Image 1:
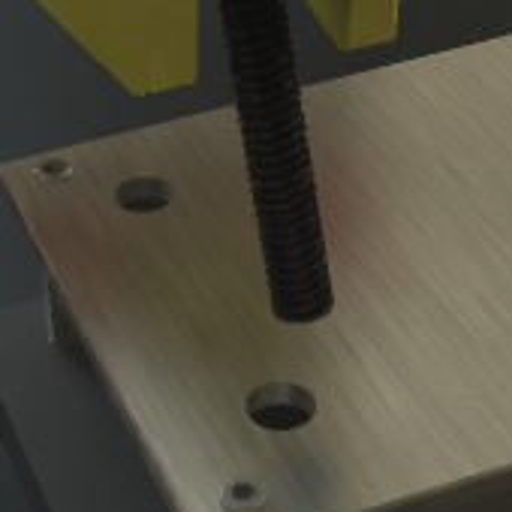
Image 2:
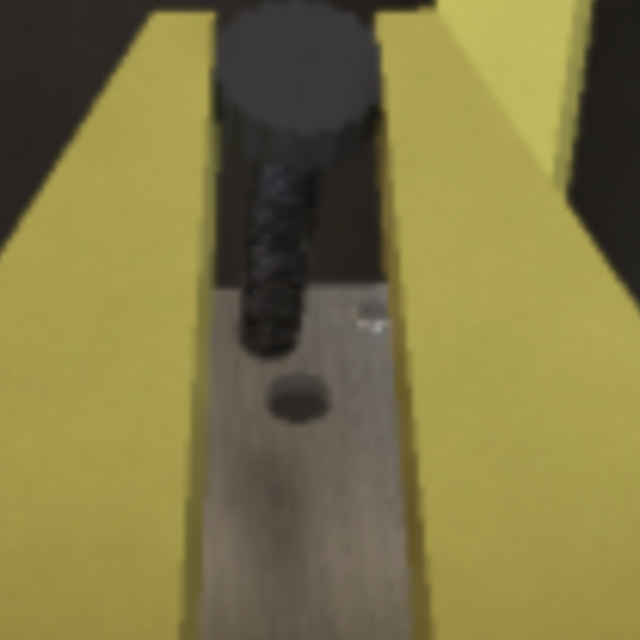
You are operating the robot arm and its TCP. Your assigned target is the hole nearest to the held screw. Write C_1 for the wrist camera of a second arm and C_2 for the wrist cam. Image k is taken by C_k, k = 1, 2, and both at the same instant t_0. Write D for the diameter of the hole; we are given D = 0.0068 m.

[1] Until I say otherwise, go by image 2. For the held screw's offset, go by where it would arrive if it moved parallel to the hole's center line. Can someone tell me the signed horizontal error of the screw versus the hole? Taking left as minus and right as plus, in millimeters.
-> -3 mm
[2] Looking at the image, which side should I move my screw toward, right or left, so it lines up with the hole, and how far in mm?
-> Right, 3 mm
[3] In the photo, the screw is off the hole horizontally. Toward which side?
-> The left side
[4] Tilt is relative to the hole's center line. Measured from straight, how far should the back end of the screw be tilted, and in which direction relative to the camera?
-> 9°, away from the camera
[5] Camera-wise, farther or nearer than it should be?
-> Nearer
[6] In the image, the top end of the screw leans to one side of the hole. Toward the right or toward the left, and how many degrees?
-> Toward the right, 4°
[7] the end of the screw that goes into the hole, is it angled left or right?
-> left
